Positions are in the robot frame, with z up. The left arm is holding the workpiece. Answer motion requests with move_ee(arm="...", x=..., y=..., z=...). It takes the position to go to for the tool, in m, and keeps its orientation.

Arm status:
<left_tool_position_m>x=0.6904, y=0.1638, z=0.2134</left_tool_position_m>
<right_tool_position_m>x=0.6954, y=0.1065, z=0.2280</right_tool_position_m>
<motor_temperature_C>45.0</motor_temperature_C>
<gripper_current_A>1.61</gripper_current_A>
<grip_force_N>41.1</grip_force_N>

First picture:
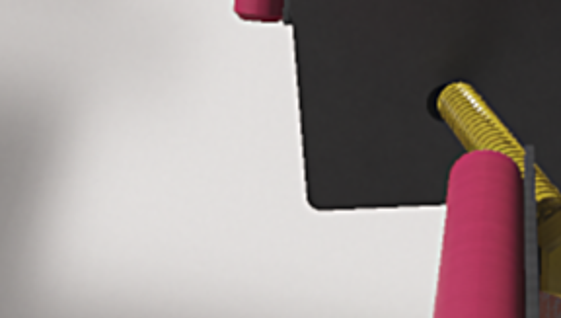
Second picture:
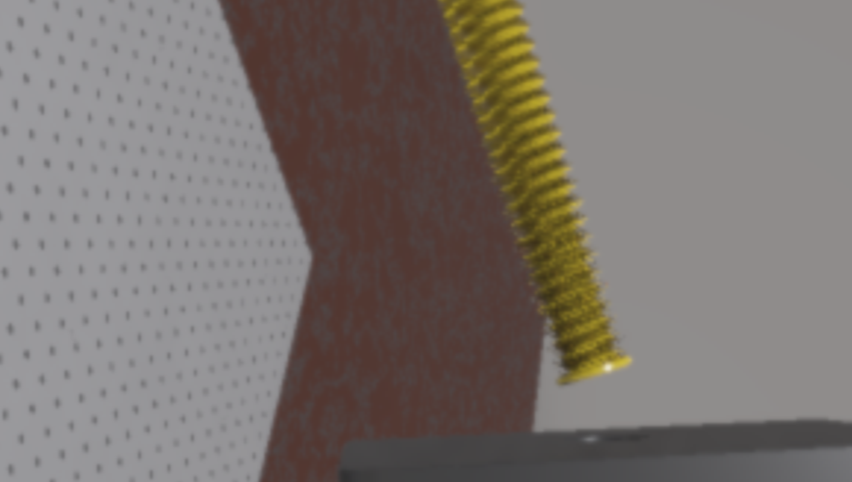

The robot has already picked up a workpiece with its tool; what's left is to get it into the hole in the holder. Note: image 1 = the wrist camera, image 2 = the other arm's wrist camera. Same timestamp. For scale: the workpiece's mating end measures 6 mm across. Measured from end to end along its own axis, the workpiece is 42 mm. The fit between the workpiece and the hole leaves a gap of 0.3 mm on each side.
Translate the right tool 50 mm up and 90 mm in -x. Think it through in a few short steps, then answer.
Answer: Now at x=0.6954, y=0.1065, z=0.2280
Move by x=-0.0900, y=0.0000, z=0.0500
x: 0.6954 - 0.0900 = 0.6054
y: 0.1065 + 0.0000 = 0.1065
z: 0.2280 + 0.0500 = 0.2780
=> move_ee(arm="right", x=0.6054, y=0.1065, z=0.2780)
